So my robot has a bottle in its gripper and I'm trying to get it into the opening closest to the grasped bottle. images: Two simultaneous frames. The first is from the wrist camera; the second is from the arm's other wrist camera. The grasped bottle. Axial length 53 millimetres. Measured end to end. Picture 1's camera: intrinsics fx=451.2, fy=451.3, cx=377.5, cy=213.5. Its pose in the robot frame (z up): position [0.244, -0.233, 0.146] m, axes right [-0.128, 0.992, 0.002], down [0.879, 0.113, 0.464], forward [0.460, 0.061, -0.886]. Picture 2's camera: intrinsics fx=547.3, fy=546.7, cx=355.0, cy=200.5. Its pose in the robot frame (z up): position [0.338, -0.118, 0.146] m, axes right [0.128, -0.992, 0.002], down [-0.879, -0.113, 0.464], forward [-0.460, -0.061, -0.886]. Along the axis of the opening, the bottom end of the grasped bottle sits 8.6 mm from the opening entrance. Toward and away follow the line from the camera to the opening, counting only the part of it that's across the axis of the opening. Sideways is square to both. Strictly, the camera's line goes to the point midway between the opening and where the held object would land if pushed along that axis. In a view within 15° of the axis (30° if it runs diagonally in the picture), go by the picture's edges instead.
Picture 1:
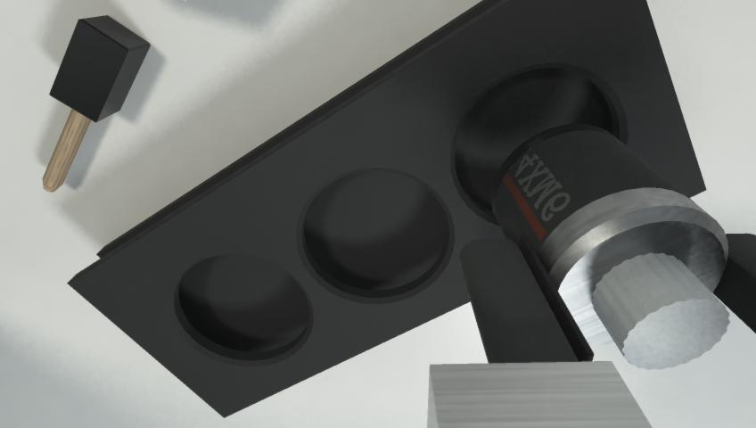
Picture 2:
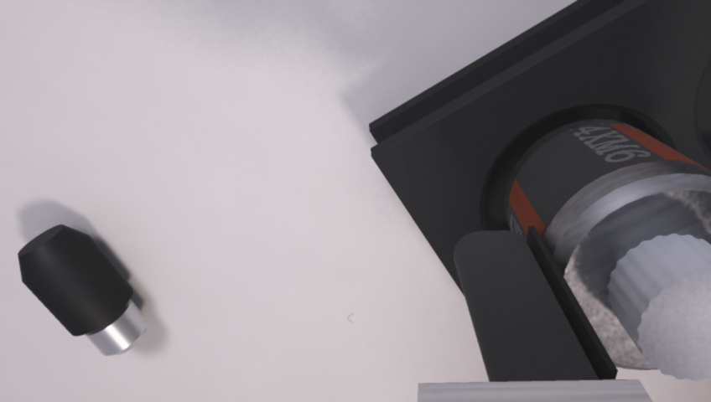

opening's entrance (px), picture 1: [537, 153]
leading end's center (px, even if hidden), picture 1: [555, 184]
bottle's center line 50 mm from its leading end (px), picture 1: [663, 321]
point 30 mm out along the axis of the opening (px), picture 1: [579, 199]
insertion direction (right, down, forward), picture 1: [0.00, -0.46, 0.89]
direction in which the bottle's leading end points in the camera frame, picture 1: [-0.07, -0.56, 0.83]
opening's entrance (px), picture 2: [579, 199]
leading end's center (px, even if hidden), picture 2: [583, 195]
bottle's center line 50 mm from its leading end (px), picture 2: [692, 314]
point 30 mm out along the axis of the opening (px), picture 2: [633, 267]
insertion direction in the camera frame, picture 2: [0.00, -0.46, 0.89]
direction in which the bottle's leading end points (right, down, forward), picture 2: [0.06, -0.36, 0.93]
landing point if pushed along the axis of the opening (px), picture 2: [570, 179]
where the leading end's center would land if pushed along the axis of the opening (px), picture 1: [545, 172]

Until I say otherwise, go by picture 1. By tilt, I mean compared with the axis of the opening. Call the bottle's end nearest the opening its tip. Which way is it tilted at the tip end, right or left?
left

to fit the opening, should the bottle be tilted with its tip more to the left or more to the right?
right

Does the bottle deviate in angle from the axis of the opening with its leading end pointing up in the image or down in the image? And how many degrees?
up, 6.3°

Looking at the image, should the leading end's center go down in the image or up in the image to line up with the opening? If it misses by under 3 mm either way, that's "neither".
up

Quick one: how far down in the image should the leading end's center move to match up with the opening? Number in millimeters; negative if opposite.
-5.6
